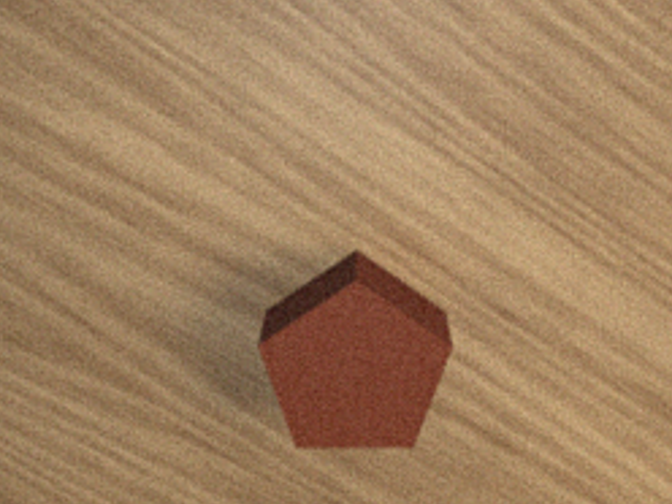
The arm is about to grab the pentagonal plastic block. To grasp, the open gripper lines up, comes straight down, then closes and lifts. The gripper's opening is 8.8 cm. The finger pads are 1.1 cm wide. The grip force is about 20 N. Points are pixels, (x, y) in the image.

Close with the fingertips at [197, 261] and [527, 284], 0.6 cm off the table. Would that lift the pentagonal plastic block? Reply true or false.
false
